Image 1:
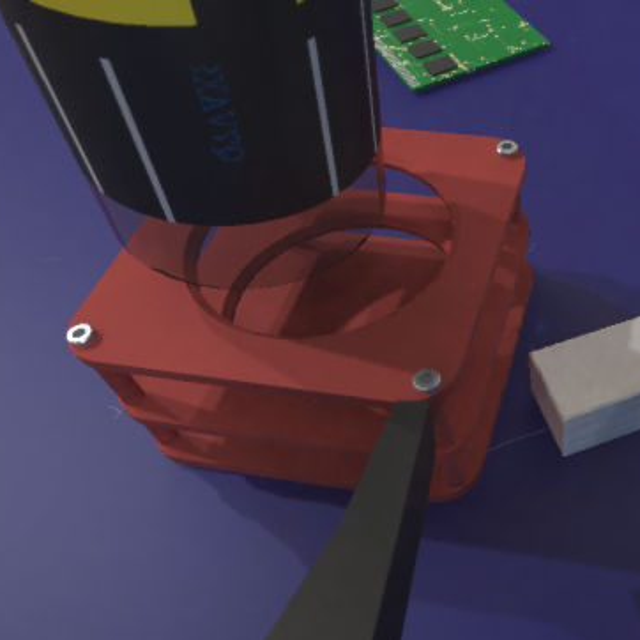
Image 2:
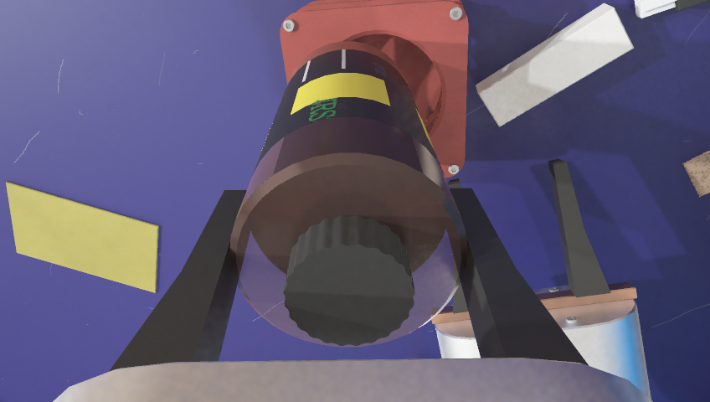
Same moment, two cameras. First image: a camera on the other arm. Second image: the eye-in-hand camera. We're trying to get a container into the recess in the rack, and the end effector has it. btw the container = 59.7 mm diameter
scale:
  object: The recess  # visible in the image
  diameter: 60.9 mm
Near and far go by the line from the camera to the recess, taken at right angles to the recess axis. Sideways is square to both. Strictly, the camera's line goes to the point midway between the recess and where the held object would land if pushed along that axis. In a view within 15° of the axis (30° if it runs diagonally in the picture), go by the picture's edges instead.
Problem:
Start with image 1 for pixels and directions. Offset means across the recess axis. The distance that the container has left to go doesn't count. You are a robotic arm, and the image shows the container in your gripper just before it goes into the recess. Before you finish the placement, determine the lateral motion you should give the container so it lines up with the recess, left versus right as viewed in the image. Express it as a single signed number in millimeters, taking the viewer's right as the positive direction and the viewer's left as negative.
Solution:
+11 mm
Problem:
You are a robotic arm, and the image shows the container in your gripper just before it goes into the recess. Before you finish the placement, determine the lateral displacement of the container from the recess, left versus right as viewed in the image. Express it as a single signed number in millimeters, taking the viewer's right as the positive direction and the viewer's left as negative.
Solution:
-11 mm
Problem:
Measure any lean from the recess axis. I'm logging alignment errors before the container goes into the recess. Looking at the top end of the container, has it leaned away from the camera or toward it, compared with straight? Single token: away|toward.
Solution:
toward
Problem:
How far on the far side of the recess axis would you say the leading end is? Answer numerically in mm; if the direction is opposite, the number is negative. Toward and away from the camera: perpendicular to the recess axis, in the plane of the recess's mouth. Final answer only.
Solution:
9
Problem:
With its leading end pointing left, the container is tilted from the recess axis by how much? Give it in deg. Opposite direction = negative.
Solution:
7
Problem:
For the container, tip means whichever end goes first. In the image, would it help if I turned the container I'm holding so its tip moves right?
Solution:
Yes
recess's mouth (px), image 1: (323, 234)
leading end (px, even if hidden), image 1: (253, 196)
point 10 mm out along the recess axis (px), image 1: (311, 200)
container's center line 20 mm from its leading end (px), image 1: (232, 120)
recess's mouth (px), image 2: (379, 98)
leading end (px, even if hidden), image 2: (347, 104)
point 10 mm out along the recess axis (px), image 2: (377, 105)
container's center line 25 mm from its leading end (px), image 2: (347, 122)
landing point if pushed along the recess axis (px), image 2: (350, 99)
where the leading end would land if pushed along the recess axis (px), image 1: (267, 226)
